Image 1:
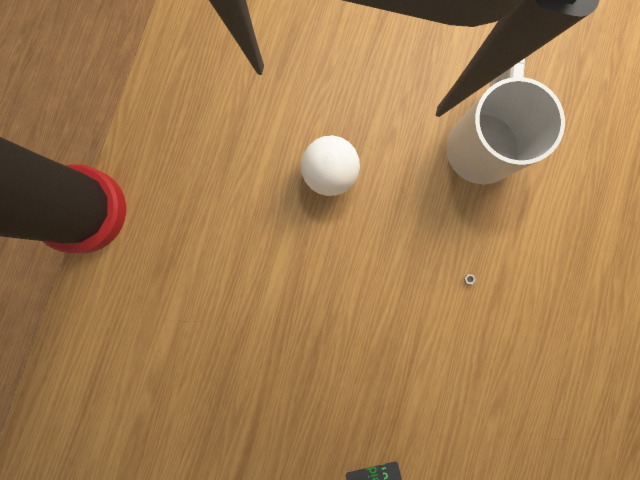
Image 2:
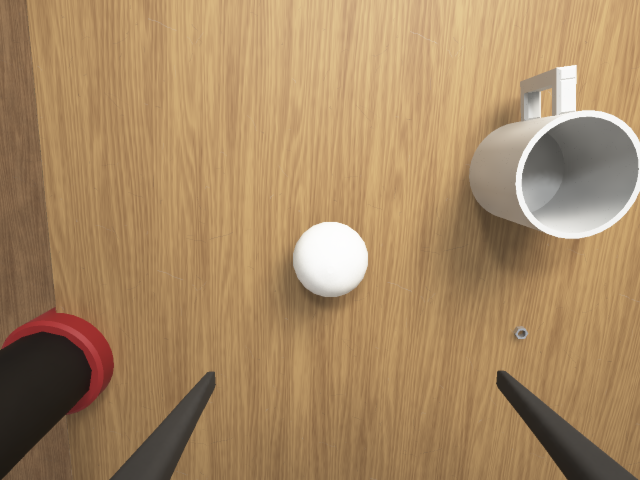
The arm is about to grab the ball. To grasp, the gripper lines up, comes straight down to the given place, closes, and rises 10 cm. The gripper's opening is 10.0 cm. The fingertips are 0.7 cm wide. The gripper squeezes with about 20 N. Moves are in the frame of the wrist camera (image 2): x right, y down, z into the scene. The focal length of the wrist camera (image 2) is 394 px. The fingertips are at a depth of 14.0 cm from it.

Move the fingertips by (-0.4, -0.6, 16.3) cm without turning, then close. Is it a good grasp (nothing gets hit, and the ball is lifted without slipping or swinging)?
No.

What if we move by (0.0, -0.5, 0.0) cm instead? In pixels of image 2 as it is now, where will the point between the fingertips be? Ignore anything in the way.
(355, 364)

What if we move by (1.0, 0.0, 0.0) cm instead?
(384, 378)

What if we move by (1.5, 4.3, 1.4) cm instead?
(389, 474)

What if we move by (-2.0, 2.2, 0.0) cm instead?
(299, 438)
